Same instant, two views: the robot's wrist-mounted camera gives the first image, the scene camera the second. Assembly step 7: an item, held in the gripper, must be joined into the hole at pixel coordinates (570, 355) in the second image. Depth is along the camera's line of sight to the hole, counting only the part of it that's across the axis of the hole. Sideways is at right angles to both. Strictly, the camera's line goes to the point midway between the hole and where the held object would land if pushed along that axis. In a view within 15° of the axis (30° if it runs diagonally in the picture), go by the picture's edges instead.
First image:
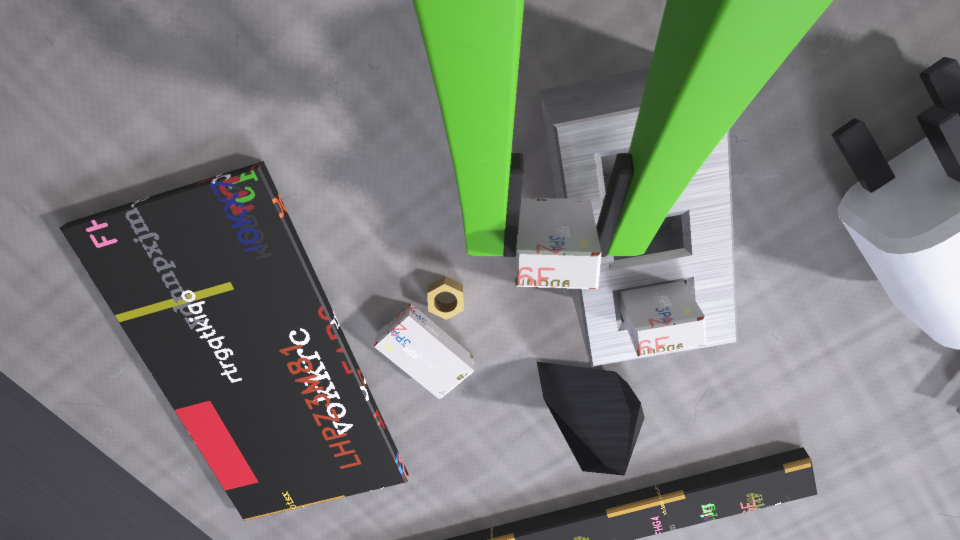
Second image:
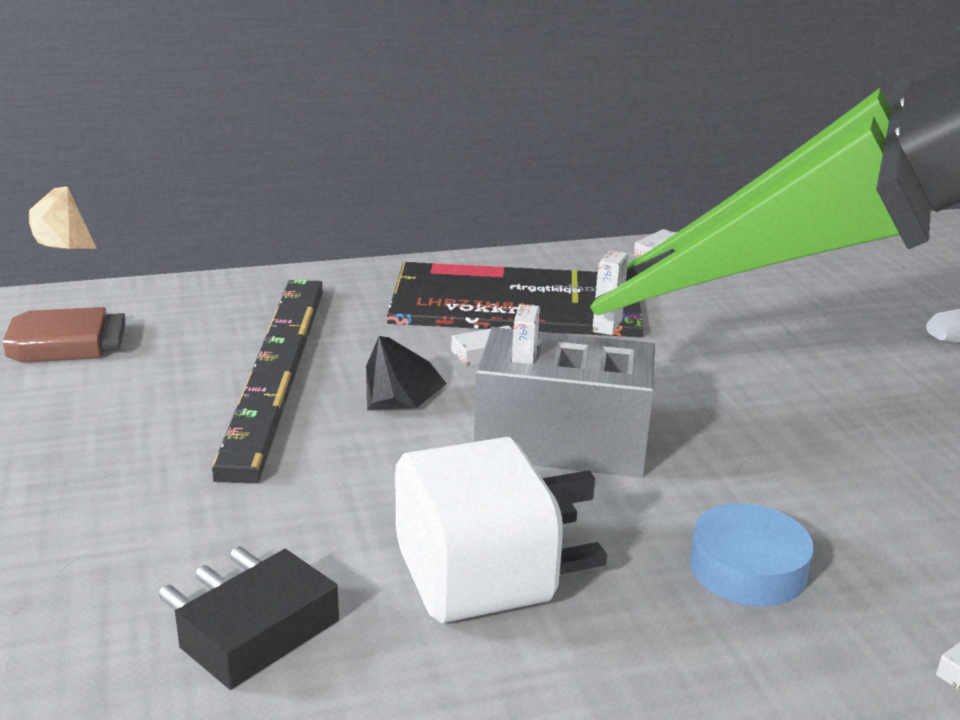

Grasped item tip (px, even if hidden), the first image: [554, 213]
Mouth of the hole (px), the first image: [648, 240]
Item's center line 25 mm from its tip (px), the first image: [557, 268]
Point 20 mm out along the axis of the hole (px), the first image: [672, 283]
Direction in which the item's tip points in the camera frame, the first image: [0.07, -0.45, 0.89]
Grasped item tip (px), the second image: [607, 327]
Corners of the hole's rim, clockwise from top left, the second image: [561, 344], [584, 346], [580, 366], [557, 364]
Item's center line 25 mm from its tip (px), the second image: [613, 259]
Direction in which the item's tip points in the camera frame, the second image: [-0.04, 0.91, 0.41]
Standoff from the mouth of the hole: 3 mm
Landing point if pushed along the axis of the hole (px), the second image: [606, 333]
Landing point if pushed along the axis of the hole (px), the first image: [552, 208]
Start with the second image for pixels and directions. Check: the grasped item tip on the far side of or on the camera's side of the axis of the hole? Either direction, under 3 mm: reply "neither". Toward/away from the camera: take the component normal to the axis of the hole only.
Far side
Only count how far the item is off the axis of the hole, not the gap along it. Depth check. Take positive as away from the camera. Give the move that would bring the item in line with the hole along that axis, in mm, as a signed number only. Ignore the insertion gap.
-18
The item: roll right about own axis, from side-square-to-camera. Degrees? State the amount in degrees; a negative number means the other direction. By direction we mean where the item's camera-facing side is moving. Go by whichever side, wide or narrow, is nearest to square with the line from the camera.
-12
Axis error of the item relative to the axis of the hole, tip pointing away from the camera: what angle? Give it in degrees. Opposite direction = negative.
-4
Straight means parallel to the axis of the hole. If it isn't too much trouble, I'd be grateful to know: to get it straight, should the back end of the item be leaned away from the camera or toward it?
Toward
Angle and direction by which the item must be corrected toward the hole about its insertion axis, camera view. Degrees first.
11° counterclockwise
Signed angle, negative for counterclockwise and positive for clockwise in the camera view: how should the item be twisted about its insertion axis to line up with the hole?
-11°
